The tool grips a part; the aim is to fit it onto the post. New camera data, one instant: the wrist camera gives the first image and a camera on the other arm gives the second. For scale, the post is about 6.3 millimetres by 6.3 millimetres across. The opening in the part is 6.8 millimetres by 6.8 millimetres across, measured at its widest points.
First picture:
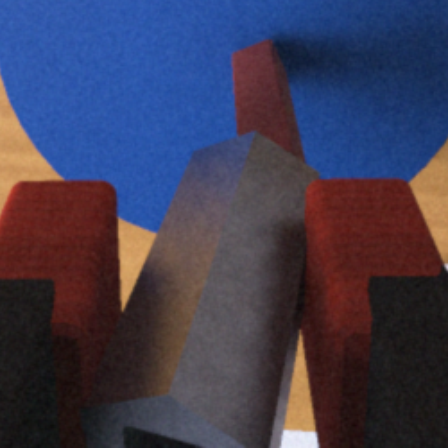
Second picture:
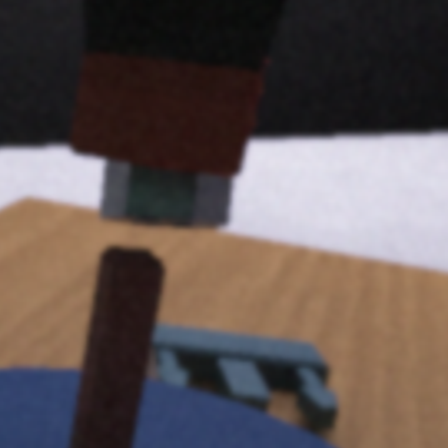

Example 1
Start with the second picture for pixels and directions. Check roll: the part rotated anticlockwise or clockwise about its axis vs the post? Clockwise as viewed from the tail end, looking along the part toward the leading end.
Clockwise

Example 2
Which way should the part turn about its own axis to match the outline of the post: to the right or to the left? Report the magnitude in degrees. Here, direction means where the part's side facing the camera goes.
23.2° right

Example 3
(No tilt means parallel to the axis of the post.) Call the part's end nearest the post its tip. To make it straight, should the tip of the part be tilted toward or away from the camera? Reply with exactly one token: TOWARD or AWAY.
AWAY

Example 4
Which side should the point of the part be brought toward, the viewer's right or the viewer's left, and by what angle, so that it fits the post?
The viewer's left, 4.3°

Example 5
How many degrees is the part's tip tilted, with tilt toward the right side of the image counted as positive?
4.3°

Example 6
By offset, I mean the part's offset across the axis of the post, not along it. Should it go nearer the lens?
Yes

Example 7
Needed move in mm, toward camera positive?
2.3 mm

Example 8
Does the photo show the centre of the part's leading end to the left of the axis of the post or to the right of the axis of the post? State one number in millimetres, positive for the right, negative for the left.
+2.5

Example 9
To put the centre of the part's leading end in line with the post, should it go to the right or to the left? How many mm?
2.5 mm left

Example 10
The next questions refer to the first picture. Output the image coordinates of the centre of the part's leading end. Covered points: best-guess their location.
(255, 189)

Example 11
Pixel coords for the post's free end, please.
(277, 188)

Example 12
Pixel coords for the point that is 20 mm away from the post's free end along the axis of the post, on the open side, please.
(300, 350)

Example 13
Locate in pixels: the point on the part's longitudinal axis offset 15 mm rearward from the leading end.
(217, 317)

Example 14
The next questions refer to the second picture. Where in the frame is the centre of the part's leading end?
(162, 223)

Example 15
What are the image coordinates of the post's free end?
(134, 251)

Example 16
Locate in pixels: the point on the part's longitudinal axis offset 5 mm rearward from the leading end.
(166, 180)

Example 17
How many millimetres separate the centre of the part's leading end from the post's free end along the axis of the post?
3.2 mm

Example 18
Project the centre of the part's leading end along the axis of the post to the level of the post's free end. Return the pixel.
(157, 250)

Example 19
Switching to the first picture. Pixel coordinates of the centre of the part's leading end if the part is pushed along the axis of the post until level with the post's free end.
(253, 169)
